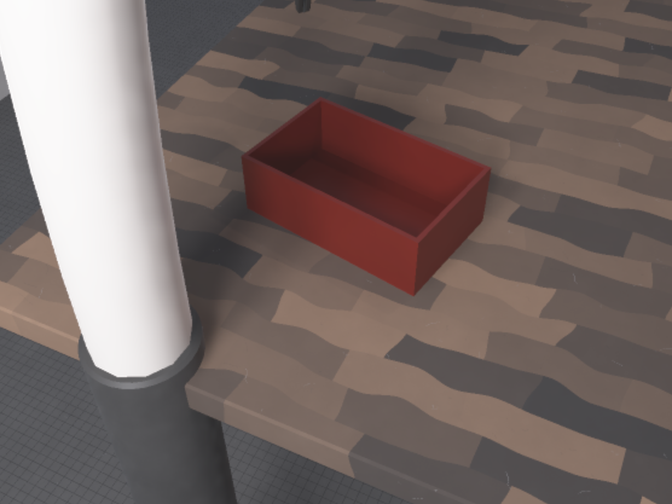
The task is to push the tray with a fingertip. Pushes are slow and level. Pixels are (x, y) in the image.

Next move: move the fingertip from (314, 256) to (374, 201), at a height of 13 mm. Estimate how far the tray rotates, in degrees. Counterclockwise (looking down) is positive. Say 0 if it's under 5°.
11
